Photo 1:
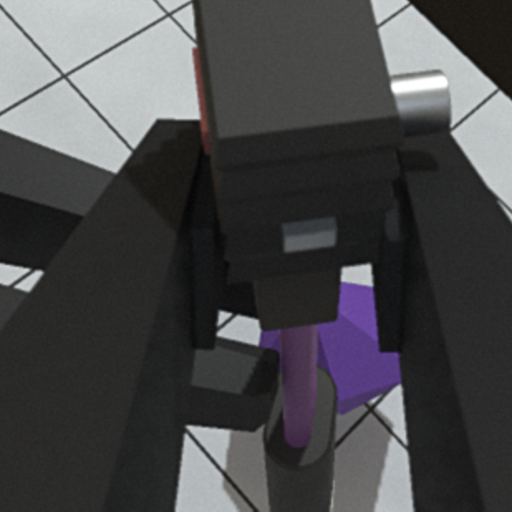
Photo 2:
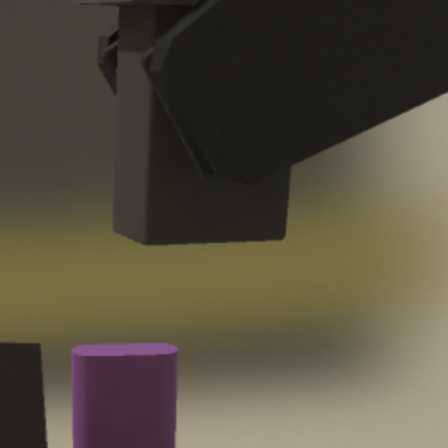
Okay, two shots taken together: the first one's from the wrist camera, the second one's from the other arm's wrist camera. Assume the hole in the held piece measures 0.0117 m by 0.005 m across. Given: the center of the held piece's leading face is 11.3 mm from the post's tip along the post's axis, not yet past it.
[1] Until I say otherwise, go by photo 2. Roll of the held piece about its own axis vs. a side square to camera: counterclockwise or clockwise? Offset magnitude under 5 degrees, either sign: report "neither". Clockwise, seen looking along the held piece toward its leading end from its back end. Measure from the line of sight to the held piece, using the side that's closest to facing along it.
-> Counterclockwise
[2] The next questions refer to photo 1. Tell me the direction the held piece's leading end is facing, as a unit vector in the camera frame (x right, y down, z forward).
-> [0.00, 0.59, 0.81]
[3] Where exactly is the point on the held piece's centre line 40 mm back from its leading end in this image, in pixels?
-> [289, 49]
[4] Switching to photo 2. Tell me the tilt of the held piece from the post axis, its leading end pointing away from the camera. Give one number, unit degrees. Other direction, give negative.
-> -1
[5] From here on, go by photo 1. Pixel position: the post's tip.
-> [298, 254]
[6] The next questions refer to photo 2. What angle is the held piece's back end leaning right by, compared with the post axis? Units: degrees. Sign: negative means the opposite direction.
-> +2
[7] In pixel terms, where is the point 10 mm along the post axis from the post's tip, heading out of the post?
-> [125, 250]
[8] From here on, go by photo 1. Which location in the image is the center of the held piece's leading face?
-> [289, 263]
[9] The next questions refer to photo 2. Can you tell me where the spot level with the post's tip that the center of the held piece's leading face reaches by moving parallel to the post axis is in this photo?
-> [194, 347]
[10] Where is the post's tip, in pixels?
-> [124, 349]
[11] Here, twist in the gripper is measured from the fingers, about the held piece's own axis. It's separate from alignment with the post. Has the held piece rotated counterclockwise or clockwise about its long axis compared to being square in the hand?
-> Counterclockwise
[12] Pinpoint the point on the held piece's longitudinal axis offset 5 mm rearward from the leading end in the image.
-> [201, 183]
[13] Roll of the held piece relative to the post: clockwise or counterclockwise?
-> Counterclockwise
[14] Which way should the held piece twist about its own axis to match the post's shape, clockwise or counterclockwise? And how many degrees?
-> Clockwise, 17 degrees
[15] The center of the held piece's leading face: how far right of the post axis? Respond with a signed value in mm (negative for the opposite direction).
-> +7.1
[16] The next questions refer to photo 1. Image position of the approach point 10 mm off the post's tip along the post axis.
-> [297, 212]
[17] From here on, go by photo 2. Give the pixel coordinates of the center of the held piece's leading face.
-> [198, 236]
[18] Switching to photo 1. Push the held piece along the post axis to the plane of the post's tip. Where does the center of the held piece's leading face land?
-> [290, 308]
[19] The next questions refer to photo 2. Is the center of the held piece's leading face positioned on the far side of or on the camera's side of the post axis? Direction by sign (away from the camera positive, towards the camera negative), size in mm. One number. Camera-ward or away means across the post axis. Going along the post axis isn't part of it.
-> +1.0
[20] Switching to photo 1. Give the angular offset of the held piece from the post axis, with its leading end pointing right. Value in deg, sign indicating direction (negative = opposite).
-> -1
